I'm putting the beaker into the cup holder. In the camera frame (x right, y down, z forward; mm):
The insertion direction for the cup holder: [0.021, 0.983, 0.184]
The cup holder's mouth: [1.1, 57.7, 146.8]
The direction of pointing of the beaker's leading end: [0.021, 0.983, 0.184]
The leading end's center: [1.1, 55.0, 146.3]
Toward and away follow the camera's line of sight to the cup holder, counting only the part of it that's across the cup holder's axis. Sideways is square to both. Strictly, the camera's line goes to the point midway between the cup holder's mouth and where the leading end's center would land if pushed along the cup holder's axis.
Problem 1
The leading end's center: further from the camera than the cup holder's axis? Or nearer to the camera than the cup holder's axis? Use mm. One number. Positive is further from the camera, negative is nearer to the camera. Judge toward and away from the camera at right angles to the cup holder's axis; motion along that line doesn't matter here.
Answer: 0

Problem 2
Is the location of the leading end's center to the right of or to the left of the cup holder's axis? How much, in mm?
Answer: 0 mm

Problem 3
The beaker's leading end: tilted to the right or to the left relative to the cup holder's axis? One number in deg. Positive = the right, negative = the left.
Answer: 0
